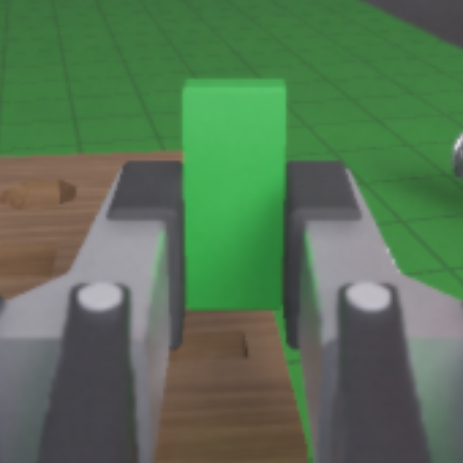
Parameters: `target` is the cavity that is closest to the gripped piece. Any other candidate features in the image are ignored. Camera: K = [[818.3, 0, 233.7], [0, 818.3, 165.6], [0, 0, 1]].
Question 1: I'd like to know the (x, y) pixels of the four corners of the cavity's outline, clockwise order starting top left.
(145, 335), (243, 330), (248, 357), (145, 363)
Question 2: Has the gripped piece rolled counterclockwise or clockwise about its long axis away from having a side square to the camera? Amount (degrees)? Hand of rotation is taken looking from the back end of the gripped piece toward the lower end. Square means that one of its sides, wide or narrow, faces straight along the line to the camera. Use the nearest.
0°
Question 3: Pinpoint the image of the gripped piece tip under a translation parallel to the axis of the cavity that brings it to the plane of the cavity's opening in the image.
(234, 361)
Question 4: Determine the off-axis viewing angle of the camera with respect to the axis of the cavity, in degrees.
56°
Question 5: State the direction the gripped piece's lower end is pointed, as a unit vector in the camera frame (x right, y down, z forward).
[0.00, 0.93, 0.37]
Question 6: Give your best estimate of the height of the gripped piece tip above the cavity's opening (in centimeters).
1.16 cm
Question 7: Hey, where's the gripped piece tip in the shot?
(234, 302)
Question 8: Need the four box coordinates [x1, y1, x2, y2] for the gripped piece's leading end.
[190, 294, 277, 310]
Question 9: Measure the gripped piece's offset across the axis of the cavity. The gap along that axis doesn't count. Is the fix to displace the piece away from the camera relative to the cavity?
Yes
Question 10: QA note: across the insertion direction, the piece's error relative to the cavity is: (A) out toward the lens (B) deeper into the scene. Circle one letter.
A
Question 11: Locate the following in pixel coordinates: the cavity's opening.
(196, 346)
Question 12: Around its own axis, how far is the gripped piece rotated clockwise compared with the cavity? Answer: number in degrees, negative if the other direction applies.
5
